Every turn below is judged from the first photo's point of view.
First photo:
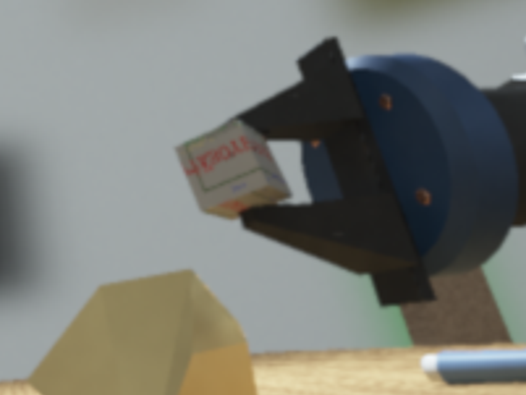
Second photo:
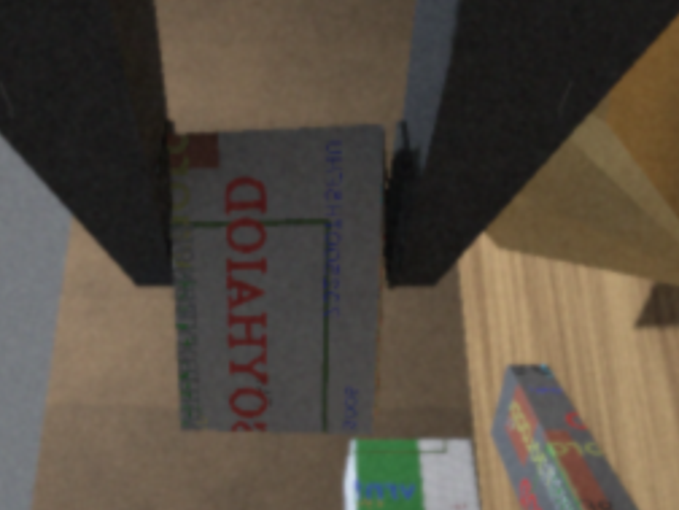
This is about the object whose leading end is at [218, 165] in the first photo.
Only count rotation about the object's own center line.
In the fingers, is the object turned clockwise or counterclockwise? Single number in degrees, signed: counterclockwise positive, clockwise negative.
9

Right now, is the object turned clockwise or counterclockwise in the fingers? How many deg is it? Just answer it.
counterclockwise, 9°
